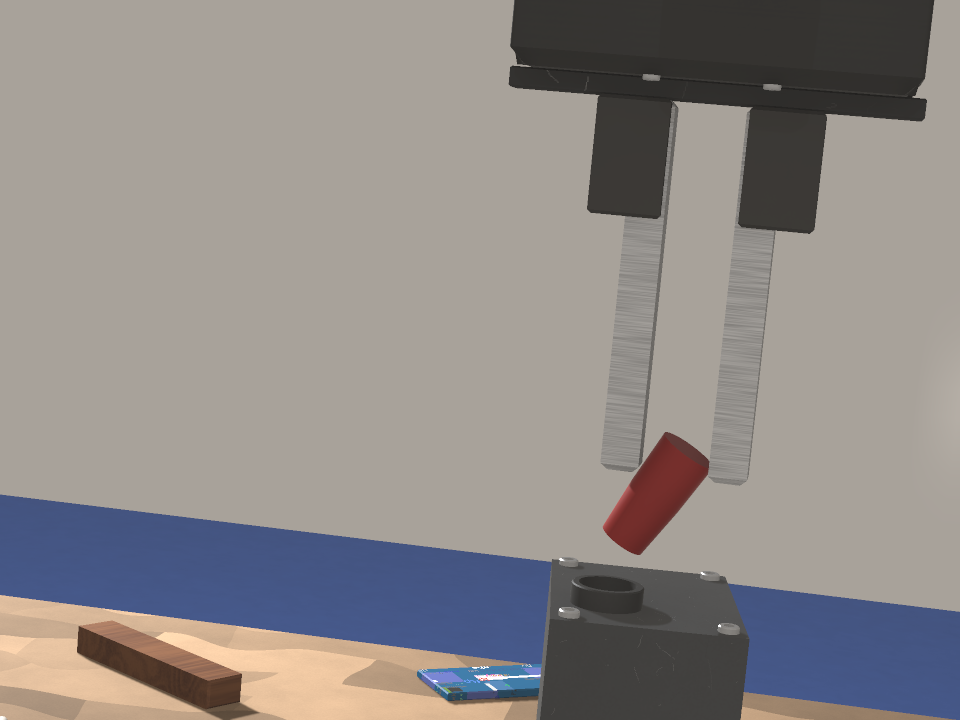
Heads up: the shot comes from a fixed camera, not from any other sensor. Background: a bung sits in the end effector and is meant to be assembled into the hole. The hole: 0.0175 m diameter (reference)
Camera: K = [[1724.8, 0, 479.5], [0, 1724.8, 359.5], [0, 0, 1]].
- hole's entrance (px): x=608, y=583
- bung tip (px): x=621, y=539
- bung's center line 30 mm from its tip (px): x=680, y=461
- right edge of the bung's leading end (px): x=641, y=553
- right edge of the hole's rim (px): x=637, y=587
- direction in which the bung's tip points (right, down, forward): [-0.56, 0.80, 0.22]
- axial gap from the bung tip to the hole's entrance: 0.0130 m
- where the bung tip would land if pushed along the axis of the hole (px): x=617, y=582

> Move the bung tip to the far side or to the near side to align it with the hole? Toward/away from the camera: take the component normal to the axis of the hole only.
near side

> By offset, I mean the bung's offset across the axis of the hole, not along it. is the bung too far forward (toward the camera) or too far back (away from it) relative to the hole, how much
too far back, 3.4 mm

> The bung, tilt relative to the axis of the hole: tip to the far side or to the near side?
far side

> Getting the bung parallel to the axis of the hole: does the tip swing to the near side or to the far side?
near side

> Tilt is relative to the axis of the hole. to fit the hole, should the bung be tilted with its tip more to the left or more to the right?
right

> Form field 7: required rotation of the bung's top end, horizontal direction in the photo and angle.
Left, 30°
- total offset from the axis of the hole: 0.0044 m
